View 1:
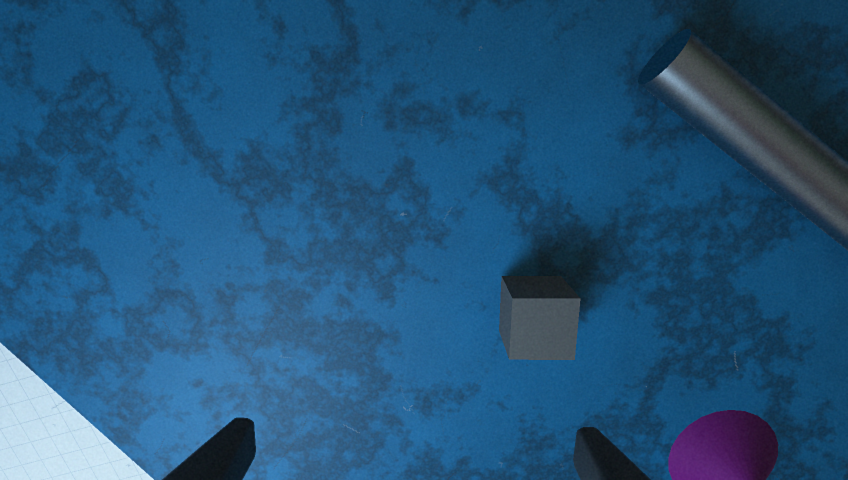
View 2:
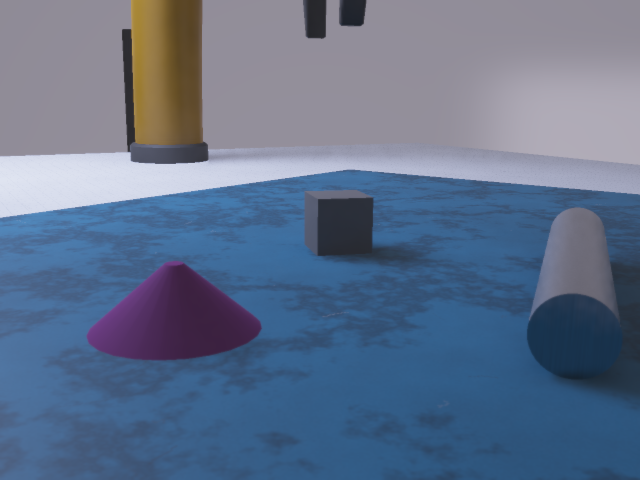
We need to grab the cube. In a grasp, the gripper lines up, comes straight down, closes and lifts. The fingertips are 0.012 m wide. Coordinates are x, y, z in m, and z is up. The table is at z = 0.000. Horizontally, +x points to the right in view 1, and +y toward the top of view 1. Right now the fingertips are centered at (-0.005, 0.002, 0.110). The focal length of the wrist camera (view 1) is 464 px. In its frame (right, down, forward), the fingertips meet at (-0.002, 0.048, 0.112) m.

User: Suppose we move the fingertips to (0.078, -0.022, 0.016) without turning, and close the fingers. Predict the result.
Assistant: A finger hits the cube on the way in.

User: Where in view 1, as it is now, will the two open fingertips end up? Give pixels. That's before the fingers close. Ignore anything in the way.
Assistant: (517, 344) and (687, 349)

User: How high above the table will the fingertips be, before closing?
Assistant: 0.016 m

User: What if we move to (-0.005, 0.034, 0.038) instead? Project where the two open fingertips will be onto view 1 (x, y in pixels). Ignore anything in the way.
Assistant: (313, 236) and (519, 242)

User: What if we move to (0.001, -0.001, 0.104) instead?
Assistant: (287, 433) and (589, 442)

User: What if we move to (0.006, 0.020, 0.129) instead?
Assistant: (267, 424) and (669, 434)
